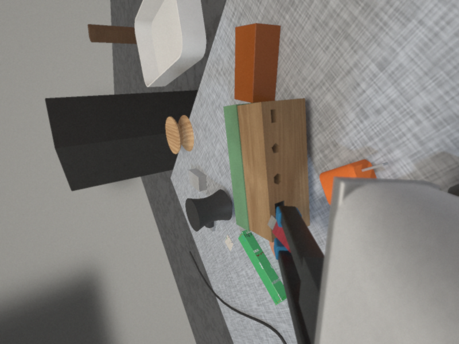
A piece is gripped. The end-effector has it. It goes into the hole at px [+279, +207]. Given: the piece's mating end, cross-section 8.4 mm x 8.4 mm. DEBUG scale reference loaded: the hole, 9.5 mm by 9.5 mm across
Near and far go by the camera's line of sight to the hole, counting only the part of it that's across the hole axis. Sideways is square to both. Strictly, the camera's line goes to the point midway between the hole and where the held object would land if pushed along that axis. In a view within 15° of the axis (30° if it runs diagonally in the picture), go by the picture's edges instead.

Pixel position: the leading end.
x=273, y=221

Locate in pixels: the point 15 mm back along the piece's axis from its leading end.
x=281, y=228

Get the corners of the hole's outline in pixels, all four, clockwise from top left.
x=275, y=204, x=283, y=201, x=284, y=211, x=275, y=214

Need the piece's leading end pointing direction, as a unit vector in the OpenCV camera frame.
[-0.22, -0.19, 0.96]

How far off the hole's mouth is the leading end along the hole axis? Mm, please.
4.5 mm

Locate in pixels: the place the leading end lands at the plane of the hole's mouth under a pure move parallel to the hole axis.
x=270, y=219

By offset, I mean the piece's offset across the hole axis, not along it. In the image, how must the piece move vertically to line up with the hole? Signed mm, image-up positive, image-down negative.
+11.8 mm

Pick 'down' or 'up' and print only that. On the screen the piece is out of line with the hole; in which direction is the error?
down

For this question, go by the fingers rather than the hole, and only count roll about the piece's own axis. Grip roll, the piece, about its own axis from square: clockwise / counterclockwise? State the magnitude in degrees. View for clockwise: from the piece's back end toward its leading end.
Can't tell exactly from this view: probably between 24° clockwise and 8° counterclockwise. I'd look again from closer, or from another side.

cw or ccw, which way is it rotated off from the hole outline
cw

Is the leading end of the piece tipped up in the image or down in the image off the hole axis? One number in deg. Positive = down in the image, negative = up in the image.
-10

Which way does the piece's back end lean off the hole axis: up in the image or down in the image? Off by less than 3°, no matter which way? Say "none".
Down

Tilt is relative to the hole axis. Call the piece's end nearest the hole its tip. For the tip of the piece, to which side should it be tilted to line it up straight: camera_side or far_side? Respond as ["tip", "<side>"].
["tip", "camera_side"]

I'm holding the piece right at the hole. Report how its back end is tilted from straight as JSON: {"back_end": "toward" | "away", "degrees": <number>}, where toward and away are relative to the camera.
{"back_end": "toward", "degrees": 16}

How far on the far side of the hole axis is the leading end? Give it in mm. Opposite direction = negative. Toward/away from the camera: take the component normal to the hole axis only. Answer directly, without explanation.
-5.5
